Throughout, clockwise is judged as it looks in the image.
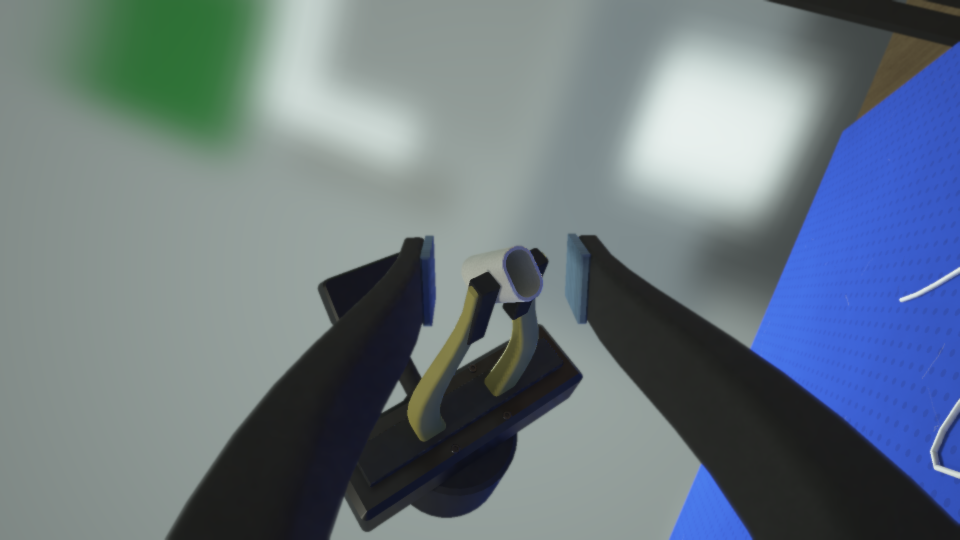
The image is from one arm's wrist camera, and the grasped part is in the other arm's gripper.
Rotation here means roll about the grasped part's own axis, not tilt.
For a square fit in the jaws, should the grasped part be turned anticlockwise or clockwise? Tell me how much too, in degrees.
clockwise, 2.5°
